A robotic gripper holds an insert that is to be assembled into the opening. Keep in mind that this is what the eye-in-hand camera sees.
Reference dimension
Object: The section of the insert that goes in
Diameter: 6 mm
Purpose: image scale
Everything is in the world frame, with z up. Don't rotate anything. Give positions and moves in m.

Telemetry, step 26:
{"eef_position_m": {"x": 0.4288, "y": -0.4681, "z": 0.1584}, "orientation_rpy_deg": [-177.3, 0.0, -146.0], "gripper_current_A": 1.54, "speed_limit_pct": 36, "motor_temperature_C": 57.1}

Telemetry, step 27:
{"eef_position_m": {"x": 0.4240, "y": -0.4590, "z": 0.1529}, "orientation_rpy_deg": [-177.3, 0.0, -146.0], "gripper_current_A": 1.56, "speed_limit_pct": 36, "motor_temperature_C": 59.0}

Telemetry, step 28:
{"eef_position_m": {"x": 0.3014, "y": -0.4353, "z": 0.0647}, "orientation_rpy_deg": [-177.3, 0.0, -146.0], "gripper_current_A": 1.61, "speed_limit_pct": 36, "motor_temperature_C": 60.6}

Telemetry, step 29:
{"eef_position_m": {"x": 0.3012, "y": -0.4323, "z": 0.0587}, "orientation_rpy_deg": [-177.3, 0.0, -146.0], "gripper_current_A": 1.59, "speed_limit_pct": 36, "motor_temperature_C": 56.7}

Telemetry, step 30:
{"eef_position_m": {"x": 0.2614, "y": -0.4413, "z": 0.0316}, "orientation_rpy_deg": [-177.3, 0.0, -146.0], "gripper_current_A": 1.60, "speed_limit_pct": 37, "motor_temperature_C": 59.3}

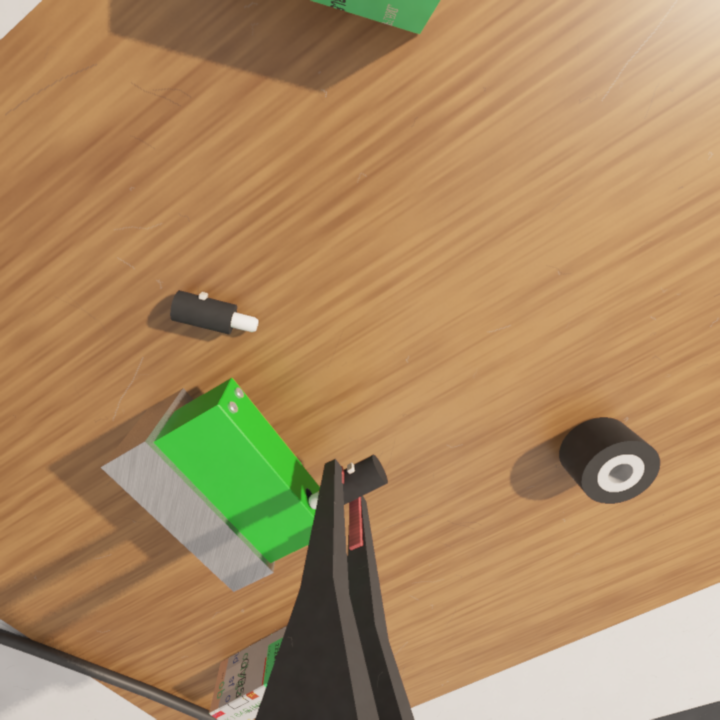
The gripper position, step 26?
{"x": 0.4288, "y": -0.4681, "z": 0.1584}

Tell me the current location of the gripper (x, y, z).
{"x": 0.2614, "y": -0.4413, "z": 0.0316}

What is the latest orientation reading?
[-177.3, 0.0, -146.0]

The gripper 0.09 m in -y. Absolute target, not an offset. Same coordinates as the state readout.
{"x": 0.2614, "y": -0.5313, "z": 0.0316}
